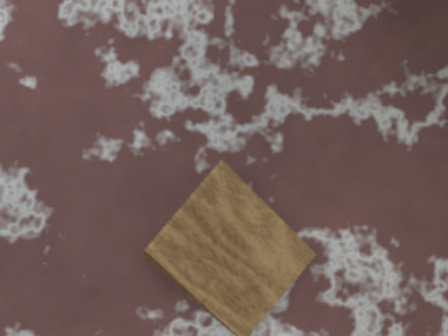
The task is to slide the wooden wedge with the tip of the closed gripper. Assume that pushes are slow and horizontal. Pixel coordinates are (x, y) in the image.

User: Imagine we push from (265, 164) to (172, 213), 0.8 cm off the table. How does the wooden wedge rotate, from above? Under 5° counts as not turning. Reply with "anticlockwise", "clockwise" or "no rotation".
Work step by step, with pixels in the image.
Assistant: In the image, it goes mostly left.
The center of mass is at (217, 242).
The push's line passes above the center of mass.
Pushing left, above the center of mass, turns it counterclockwise.
Answer: anticlockwise
